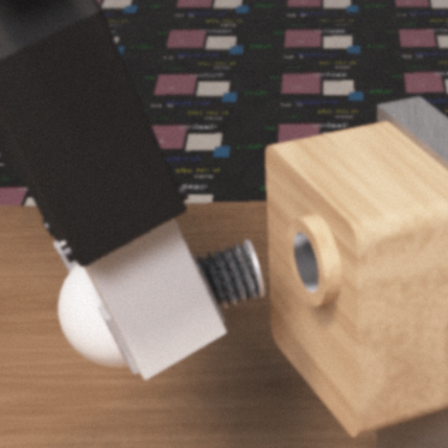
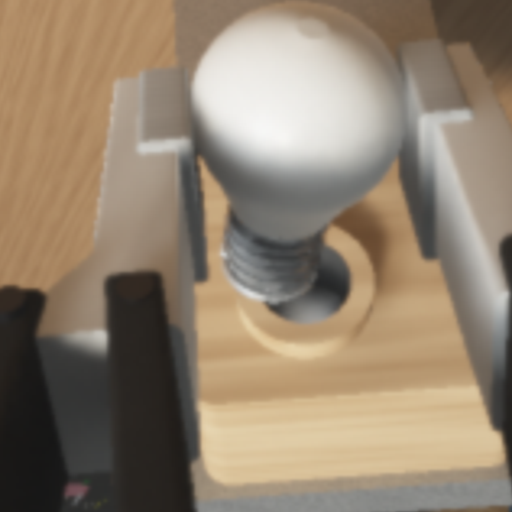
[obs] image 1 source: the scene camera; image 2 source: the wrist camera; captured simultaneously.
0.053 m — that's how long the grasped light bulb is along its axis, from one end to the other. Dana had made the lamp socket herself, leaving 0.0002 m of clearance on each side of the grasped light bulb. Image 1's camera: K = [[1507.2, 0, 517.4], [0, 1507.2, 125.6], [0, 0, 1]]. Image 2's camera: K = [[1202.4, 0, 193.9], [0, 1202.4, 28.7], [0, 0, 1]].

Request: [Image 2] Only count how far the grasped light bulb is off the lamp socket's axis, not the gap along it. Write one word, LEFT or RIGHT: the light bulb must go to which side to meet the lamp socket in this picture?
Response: RIGHT
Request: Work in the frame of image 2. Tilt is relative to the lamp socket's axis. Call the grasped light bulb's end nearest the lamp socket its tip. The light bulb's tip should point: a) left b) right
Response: b
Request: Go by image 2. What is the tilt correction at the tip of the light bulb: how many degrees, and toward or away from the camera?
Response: 8.9° away from the camera
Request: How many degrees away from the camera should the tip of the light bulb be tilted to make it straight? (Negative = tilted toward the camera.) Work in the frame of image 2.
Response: 8.9°
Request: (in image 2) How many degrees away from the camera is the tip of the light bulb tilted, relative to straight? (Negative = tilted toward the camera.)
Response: -8.9°
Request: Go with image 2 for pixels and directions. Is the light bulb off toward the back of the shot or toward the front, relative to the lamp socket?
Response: Toward the front
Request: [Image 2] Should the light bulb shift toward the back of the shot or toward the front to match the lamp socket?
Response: Toward the back
